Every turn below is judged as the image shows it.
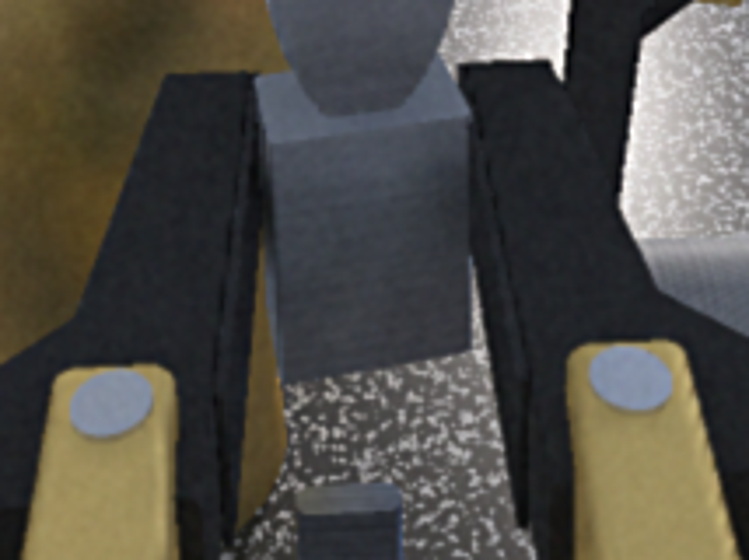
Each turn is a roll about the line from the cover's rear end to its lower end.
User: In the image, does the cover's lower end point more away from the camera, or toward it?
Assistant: away
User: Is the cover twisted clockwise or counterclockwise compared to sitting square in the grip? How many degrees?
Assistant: 10° counterclockwise
